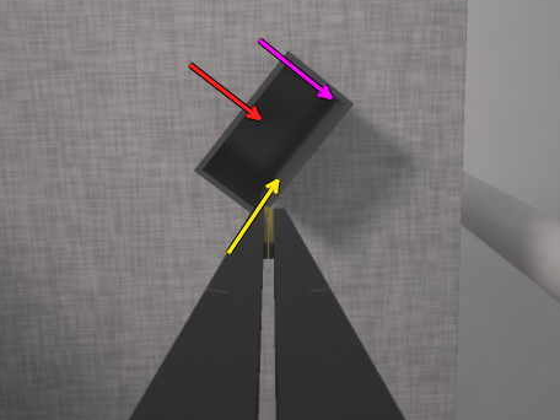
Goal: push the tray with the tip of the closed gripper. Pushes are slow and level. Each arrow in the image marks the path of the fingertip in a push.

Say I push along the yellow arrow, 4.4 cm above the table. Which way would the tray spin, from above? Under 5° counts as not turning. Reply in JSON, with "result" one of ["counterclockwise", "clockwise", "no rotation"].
{"result": "counterclockwise"}
